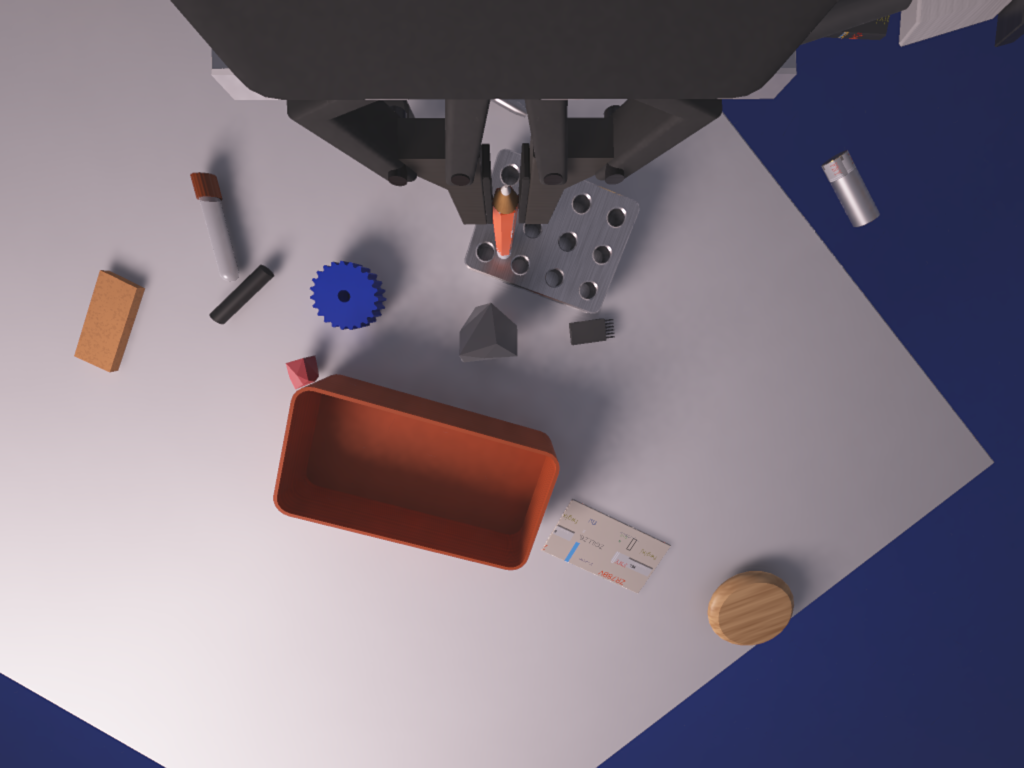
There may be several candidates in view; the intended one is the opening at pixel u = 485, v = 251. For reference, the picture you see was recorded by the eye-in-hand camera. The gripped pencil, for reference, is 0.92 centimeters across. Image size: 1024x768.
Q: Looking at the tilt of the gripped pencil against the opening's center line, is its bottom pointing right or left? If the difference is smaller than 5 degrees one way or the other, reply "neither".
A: neither
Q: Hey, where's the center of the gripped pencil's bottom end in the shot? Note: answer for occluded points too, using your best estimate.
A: (504, 251)
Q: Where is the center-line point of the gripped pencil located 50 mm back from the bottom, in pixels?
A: (504, 239)
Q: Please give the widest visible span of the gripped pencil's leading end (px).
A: 12 px
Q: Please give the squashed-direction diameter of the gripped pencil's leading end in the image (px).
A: 11 px
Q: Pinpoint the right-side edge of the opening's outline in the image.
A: (493, 252)
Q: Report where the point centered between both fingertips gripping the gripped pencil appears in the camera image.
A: (505, 209)
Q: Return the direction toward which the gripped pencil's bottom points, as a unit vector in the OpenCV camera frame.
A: [-0.02, -0.22, 0.98]
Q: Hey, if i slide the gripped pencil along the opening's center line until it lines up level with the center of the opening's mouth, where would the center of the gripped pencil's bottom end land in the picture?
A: (504, 252)
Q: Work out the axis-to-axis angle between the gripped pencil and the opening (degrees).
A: 0 degrees
